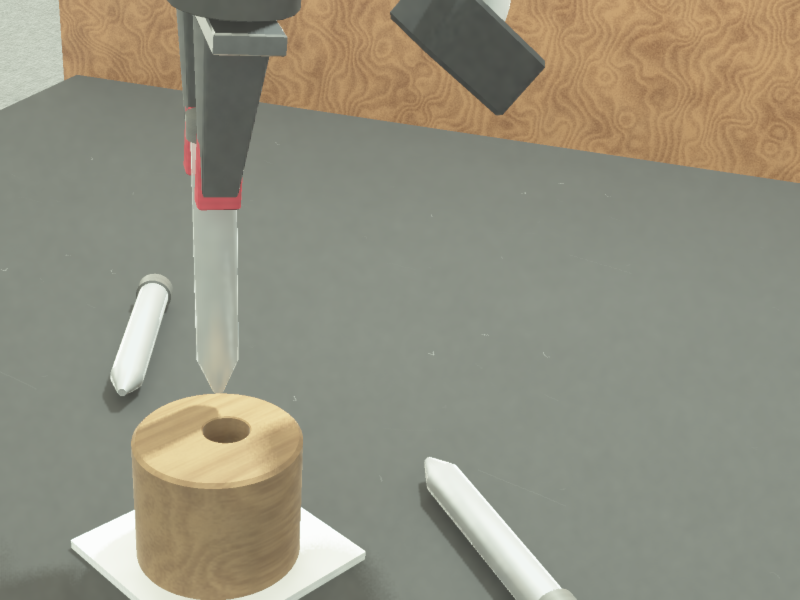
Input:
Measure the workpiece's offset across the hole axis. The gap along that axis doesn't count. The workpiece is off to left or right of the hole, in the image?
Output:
Left

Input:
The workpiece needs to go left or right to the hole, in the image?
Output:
Right

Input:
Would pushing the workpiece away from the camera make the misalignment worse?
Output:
Yes

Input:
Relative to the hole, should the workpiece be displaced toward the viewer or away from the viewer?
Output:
Toward the viewer

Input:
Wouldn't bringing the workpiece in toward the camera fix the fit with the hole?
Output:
Yes
